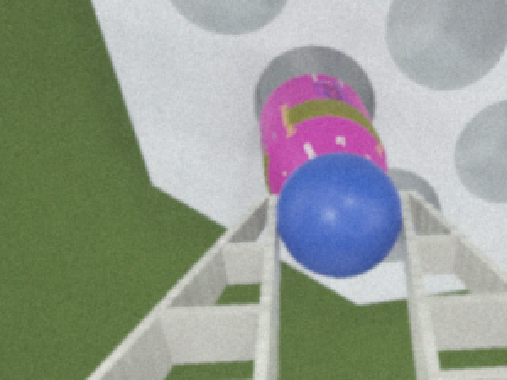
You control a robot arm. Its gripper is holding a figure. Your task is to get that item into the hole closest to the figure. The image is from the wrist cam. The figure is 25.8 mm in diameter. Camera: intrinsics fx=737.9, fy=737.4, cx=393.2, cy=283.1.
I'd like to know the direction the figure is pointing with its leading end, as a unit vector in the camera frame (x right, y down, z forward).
[-0.19, -0.51, 0.84]
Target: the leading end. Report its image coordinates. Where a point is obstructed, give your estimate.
(314, 127)
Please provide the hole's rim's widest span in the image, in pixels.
122 px
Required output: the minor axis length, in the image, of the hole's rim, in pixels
115 px
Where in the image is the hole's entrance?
(315, 105)
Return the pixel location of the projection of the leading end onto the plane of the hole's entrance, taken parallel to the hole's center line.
(314, 118)
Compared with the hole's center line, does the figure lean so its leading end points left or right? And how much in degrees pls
Left, 6°
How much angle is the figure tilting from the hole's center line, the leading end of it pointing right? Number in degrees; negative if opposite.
-6
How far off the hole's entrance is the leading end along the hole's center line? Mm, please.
5.8 mm
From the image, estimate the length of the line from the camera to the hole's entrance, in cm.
18.5 cm
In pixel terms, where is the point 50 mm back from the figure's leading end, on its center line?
(340, 220)
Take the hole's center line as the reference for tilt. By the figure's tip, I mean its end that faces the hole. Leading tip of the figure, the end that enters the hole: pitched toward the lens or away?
Away
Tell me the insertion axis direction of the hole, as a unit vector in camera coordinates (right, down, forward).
[-0.09, -0.57, 0.82]
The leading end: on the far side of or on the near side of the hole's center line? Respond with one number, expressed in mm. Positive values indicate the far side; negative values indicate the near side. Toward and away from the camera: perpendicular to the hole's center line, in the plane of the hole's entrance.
3.2
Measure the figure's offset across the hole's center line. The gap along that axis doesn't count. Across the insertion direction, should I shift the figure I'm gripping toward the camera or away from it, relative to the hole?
I should shift it toward the camera.
